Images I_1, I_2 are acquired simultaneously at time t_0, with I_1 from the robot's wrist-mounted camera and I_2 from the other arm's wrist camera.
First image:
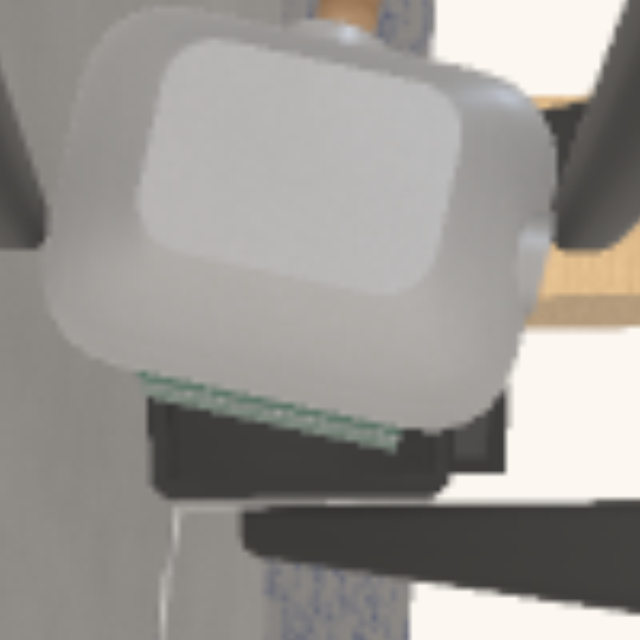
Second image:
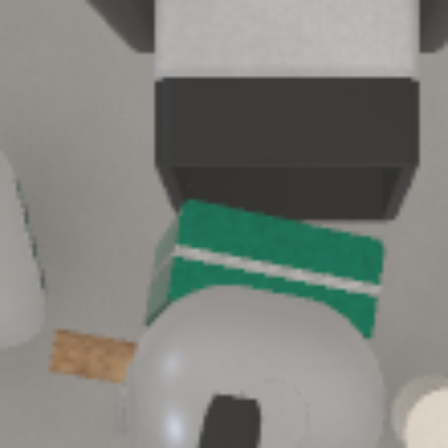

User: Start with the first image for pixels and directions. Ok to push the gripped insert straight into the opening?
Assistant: Not yet. Tilt the gripped insert's rear end 9 degrees toward the bottom of the picture, pivoting on its leading end. Roll it 13 degrees anticlockwise, as seen from its rear end. Move the gripped insert 2.5 mm toward the bottom of the picture. Then slide it straight in.

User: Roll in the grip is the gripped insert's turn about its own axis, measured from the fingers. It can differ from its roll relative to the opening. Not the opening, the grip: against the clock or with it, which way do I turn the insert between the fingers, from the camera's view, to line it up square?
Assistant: against

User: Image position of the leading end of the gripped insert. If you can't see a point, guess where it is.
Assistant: (297, 302)

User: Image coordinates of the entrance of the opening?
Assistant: (299, 339)

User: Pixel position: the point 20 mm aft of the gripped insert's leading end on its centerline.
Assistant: (298, 221)

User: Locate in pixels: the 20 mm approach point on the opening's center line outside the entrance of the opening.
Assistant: (295, 305)

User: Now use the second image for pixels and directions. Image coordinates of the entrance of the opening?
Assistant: (286, 195)

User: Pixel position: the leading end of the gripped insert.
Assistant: (265, 238)

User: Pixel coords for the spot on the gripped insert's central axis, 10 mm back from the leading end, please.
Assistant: (251, 323)

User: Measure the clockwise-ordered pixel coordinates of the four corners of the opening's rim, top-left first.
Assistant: (171, 167), (402, 167), (383, 219), (190, 219)

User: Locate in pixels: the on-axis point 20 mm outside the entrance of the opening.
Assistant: (286, 368)

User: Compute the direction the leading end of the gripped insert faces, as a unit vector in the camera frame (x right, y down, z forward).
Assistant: [0.15, -0.99, 0.05]

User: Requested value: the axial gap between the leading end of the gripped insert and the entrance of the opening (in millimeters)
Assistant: 5.0

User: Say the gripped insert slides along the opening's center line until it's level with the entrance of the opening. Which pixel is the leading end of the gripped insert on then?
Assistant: (265, 195)

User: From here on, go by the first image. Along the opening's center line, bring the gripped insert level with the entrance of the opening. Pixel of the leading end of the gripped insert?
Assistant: (298, 310)
